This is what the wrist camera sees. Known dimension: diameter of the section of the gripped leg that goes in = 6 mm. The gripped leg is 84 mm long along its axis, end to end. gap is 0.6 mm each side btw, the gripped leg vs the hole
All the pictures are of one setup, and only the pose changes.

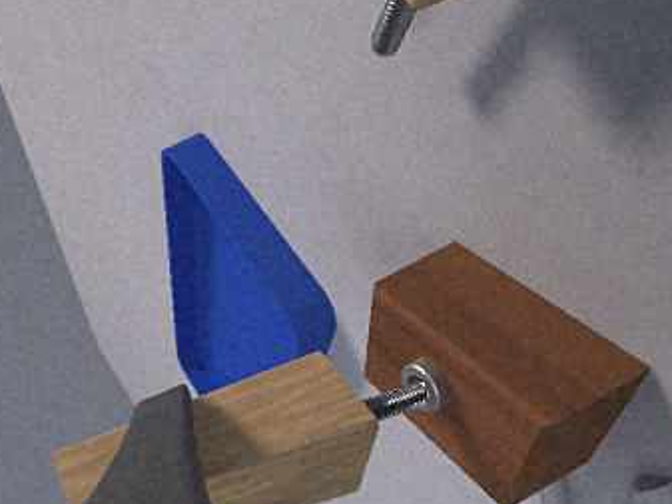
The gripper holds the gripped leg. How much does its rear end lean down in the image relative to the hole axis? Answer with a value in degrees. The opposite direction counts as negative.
-9

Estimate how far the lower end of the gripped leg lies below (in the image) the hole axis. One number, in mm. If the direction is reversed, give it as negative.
1.1

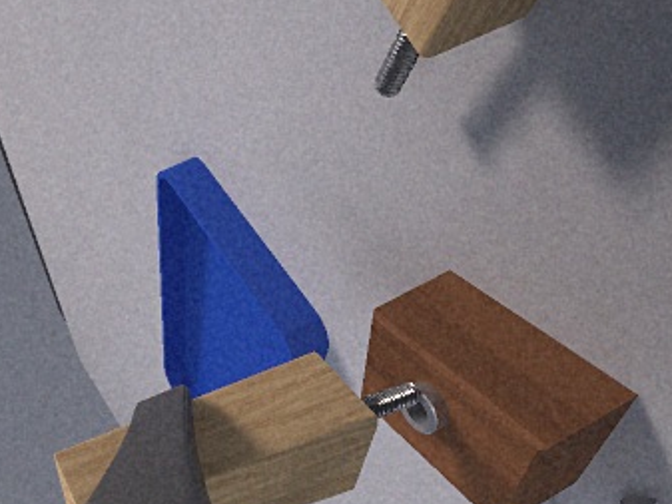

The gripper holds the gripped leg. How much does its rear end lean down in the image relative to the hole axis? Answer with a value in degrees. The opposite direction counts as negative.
-7

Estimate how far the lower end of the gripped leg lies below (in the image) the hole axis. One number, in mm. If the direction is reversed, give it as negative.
-4.5

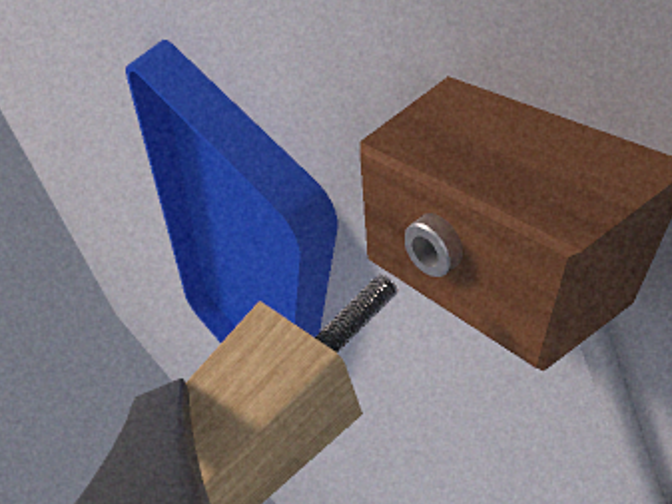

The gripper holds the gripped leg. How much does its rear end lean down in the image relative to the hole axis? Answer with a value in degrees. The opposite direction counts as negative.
8

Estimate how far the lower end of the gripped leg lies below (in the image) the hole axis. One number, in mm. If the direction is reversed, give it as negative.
0.7

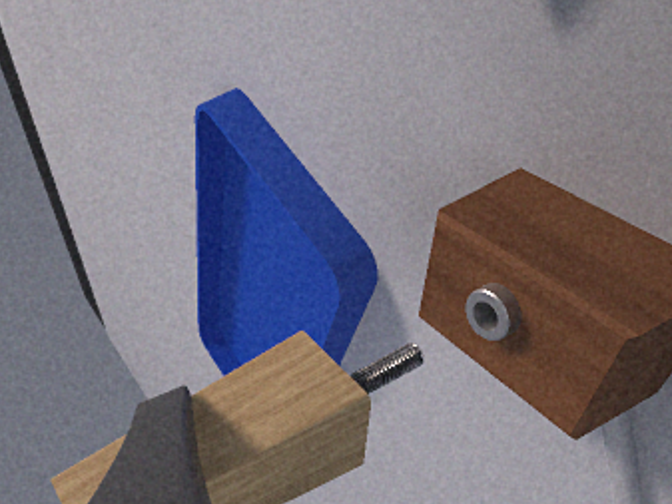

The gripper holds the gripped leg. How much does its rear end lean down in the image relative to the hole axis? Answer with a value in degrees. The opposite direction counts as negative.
0

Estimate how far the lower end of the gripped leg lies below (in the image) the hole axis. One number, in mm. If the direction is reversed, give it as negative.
0.0

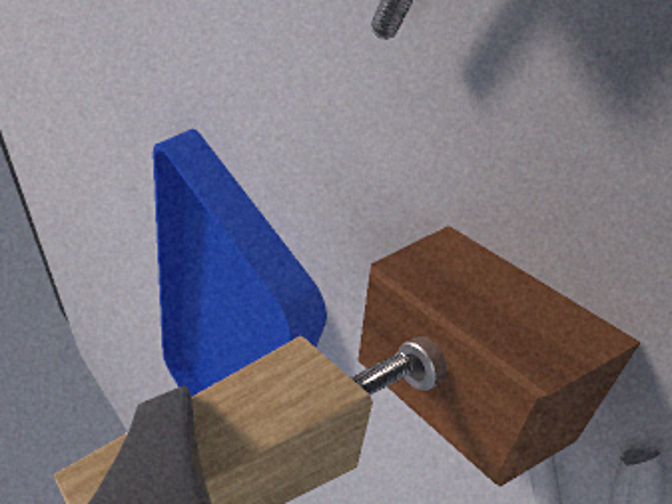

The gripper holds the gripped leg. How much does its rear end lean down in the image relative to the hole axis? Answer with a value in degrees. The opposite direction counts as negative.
0

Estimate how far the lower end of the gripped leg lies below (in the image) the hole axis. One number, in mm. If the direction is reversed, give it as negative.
-2.0

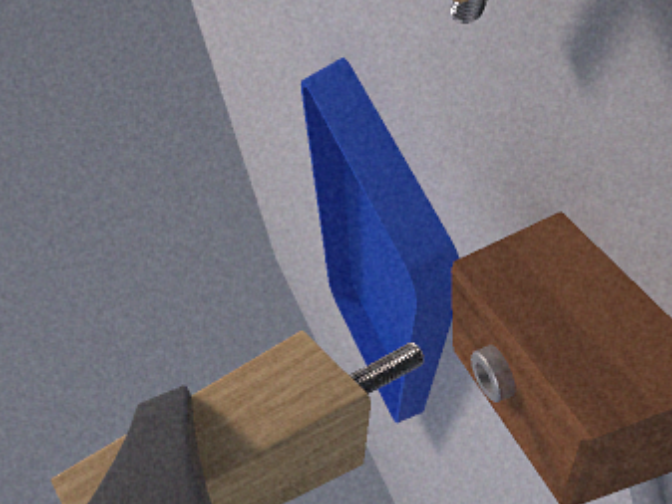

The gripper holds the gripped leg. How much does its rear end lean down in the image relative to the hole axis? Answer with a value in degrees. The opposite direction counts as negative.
5

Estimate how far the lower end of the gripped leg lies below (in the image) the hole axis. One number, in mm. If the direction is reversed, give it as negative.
-11.0

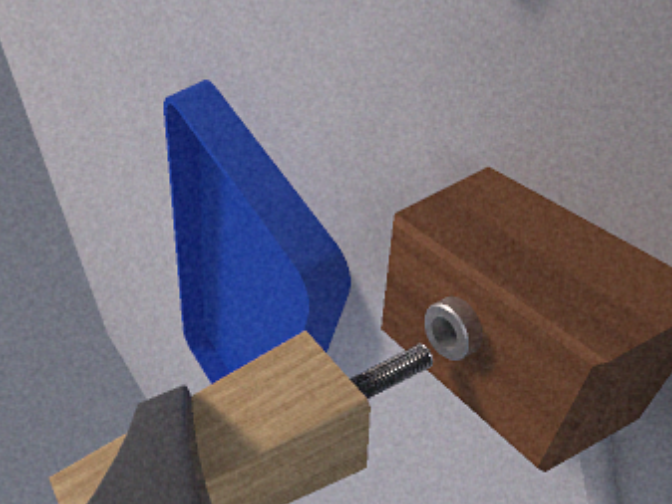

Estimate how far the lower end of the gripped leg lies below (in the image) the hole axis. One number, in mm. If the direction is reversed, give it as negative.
2.2

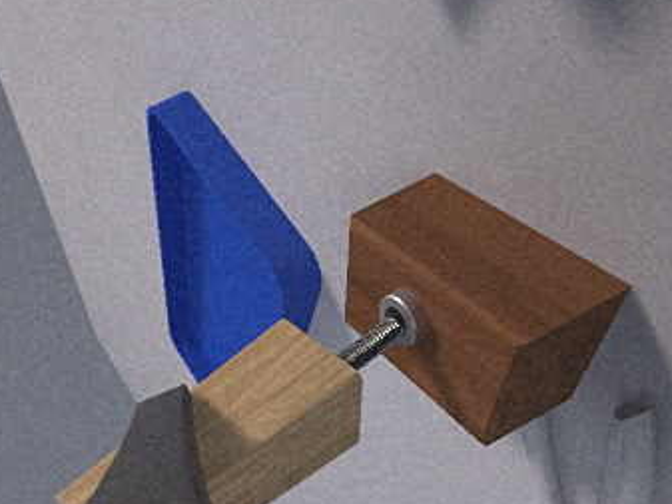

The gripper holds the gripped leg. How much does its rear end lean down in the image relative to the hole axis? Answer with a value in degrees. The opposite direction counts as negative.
8

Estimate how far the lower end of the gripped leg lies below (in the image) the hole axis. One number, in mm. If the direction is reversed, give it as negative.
1.1
